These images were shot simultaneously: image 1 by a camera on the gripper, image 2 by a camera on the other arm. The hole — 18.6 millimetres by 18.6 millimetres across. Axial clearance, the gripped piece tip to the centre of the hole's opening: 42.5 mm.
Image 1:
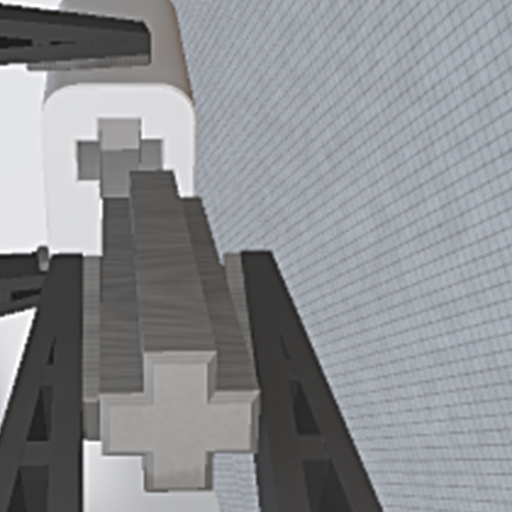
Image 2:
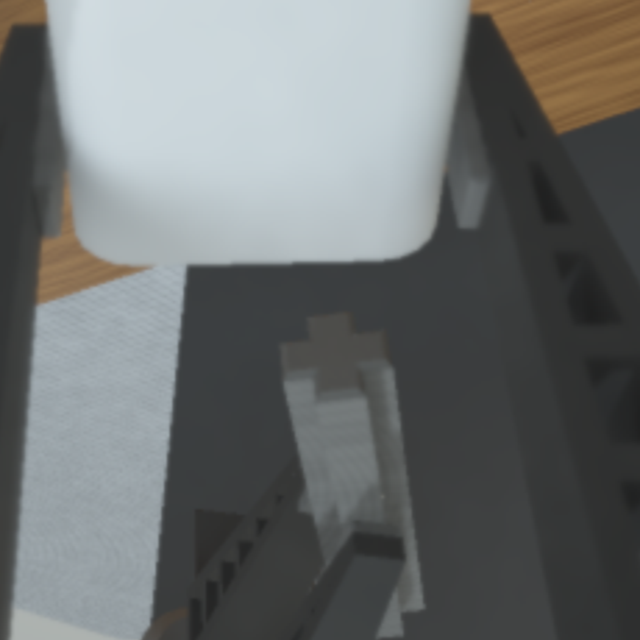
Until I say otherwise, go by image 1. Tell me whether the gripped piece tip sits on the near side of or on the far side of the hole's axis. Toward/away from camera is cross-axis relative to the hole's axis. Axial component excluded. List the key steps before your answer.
Image 1: tip at (151, 217), hole at (120, 160)
Image 2: tip at (334, 351), hole at (298, 172)
Let g be the gap along the axis, d the offset away from image 1's camera, and s the offset to the right in image 1
s ≈ 5.3 mm
In image 1 it looks 9.8 mm out along the axis: 0.39 g + 0.92 d - 0.03 s = 9.8
In image 2 it looks 27.8 mm out along the axis: 0.75 g + 0.04 d - 0.66 s = 27.8
Solving: g = 42.1 mm, d = -7.0 mm
Answer: Near side
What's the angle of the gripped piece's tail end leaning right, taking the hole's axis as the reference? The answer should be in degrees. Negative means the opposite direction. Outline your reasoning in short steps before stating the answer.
Tip at (151, 217)
50 mm back along its center line: (166, 326)
If it were straight, that would be at (164, 381)
The difference has a component of 3.9 px right
At about 7.46 px/mm, that's 3.9 / 7.46 = 0.5 mm
Its tail end leans asin(0.5 / 50) = 1° that way, so its tip points left
Answer: 1
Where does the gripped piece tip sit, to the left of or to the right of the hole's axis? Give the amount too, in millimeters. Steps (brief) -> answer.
Tip at (151, 217), hole at (120, 160)
Gap along the axis ≈ 42.5 mm
Pushed straight in, it lands at (144, 126)
Its miss has a component of 25.2 px right
Scale that way ≈ 4.72 px/mm
Offset = 25.2 / 4.72 = 5.3 mm
Answer: Right, 5.3 mm
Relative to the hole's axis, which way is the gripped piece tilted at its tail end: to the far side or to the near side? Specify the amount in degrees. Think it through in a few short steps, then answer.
If it were straight, the gripped piece would be seen about 26° from end-on
It's seen about 17° from end-on
Its tail end leans 26 - 17 = 9° to the near side, so its tip points to the far side
Answer: Near side, 9°
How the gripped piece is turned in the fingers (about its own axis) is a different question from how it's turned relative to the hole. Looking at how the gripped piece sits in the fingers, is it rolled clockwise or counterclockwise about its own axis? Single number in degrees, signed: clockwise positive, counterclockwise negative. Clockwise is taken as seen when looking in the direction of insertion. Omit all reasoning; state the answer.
0
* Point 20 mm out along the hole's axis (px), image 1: (121, 201)
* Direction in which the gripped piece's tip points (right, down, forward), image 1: [-0.03, -0.44, 0.90]
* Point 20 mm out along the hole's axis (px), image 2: (293, 277)
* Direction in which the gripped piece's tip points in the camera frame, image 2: [-0.19, -0.75, -0.64]
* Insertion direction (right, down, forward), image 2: [-0.02, -0.76, -0.64]
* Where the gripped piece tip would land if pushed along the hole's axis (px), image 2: (352, 146)
